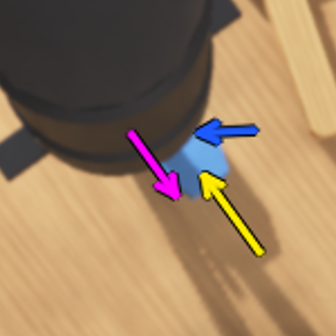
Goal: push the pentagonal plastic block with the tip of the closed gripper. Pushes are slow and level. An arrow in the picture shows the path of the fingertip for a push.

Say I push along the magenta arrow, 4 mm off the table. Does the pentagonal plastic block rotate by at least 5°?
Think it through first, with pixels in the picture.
The push goes from (131, 133) to (175, 195).
In the picture, it goes mostly down.
The center of mass is at (193, 162).
The push's line passes left of the center of mass.
Pushing down, left of the center of mass, turns it counterclockwise.
Answer: Yes
